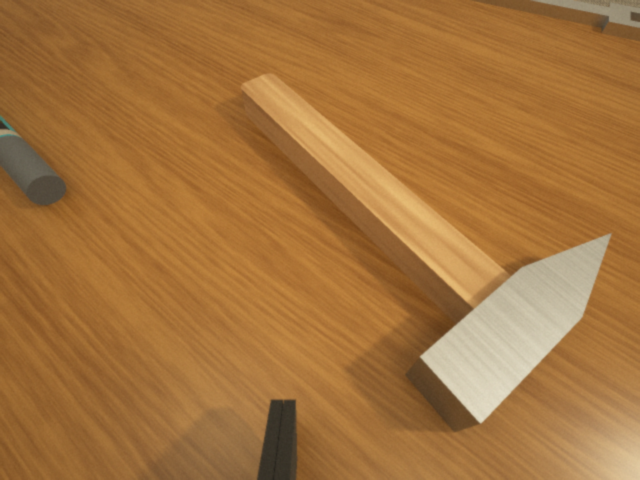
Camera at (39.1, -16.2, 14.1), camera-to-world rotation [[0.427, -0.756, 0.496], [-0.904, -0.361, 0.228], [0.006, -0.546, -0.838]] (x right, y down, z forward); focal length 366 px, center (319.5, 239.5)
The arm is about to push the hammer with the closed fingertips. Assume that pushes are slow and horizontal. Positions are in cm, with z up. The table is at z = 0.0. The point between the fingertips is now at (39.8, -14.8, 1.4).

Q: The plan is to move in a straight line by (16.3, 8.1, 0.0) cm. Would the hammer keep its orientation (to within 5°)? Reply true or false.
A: false
